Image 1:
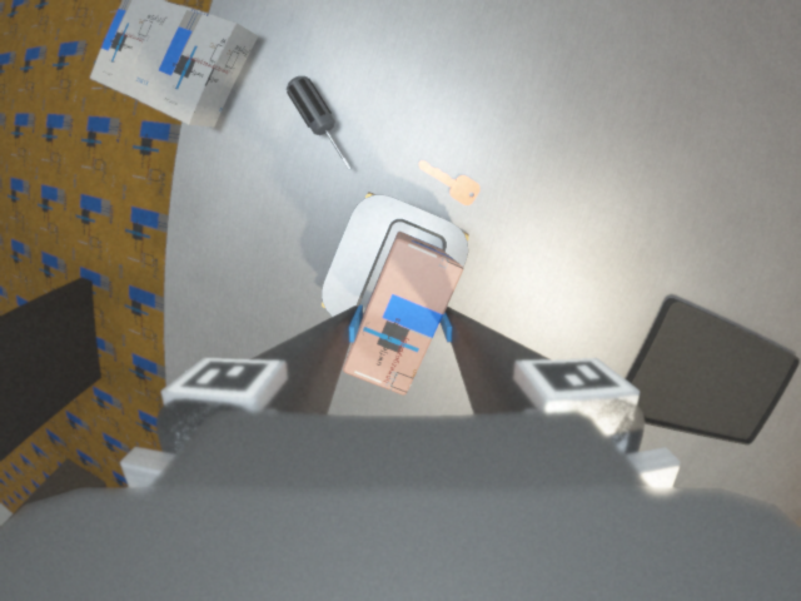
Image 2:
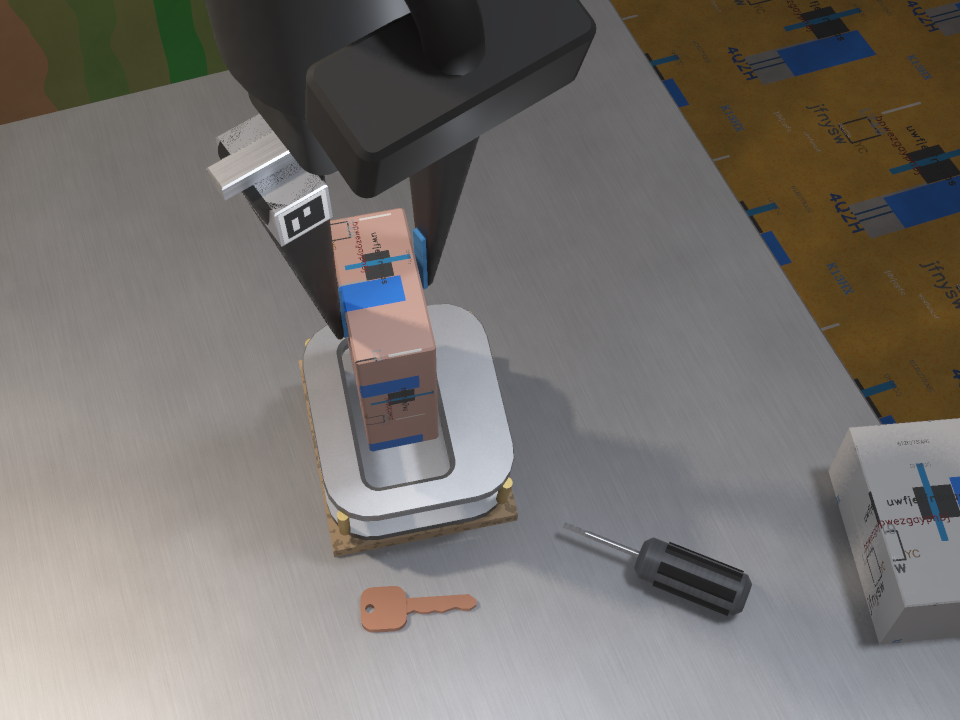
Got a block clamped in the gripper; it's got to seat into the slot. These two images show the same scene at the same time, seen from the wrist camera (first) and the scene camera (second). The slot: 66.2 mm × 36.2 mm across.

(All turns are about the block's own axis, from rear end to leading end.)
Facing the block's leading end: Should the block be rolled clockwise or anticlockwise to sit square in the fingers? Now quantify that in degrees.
22.8° clockwise
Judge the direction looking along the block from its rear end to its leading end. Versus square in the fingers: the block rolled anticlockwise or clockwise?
Clockwise
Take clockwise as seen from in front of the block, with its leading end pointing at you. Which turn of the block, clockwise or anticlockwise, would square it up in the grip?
Clockwise
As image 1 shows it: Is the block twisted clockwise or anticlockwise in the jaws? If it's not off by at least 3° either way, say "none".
Clockwise
